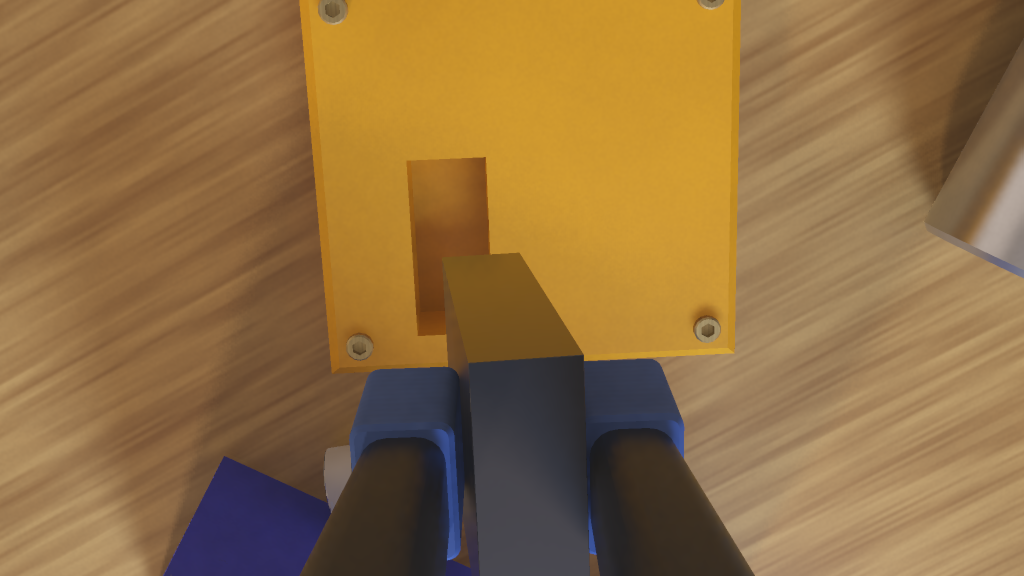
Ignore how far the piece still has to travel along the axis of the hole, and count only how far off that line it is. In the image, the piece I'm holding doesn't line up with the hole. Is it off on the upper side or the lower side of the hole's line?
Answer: lower
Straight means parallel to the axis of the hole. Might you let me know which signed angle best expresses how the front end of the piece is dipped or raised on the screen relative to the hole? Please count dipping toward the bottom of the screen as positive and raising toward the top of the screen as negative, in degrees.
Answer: +3°
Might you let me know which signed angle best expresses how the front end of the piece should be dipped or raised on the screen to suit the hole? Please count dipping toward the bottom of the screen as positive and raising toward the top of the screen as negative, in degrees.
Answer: -3°
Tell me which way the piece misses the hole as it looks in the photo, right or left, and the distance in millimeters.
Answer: Right, 5 millimeters
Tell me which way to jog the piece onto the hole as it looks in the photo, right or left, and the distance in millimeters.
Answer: Left, 5 millimeters
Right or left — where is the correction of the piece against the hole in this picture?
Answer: Left
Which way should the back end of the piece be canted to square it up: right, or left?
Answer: It should be canted left.
